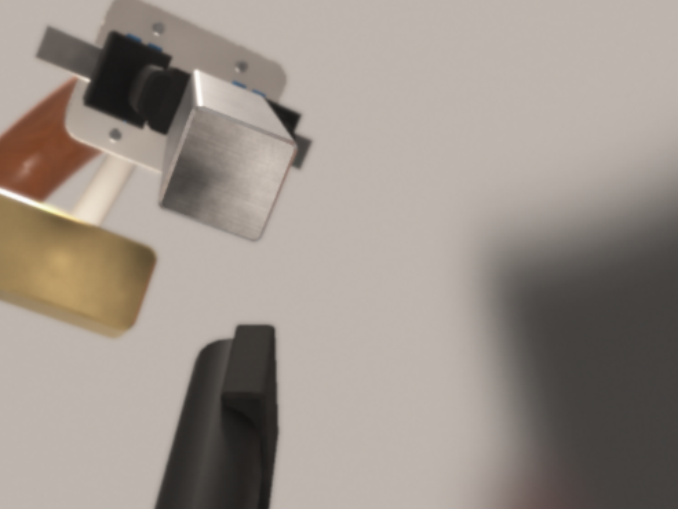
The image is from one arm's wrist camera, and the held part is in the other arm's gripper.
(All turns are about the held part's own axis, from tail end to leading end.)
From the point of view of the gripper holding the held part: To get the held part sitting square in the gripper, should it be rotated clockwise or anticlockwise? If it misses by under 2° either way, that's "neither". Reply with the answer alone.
Anticlockwise

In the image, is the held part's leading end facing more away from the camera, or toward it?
Toward
